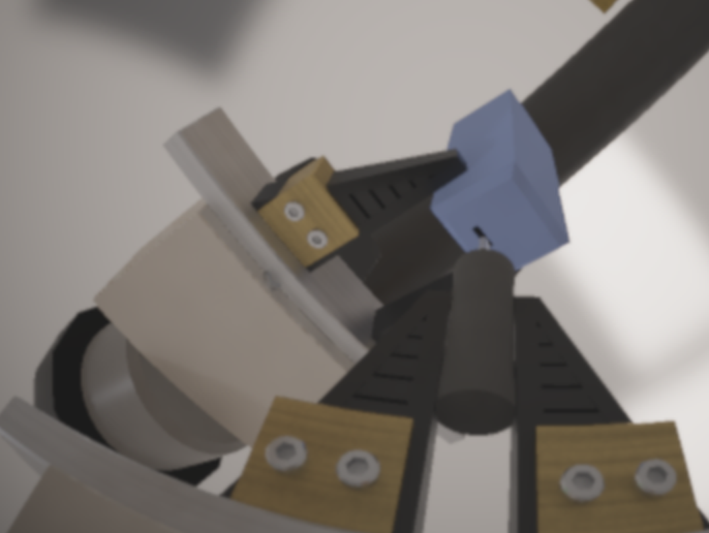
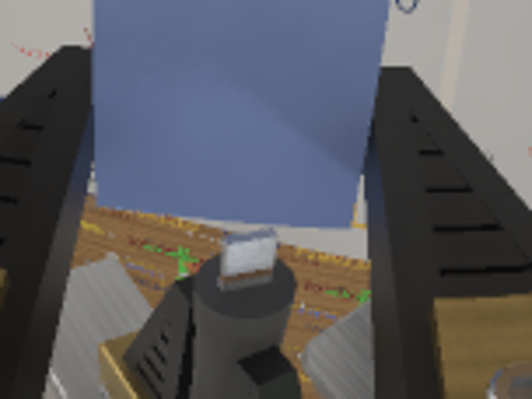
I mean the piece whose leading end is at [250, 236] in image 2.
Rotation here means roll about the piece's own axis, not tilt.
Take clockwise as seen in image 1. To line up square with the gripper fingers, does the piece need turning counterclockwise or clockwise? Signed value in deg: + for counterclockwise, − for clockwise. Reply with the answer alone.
-14
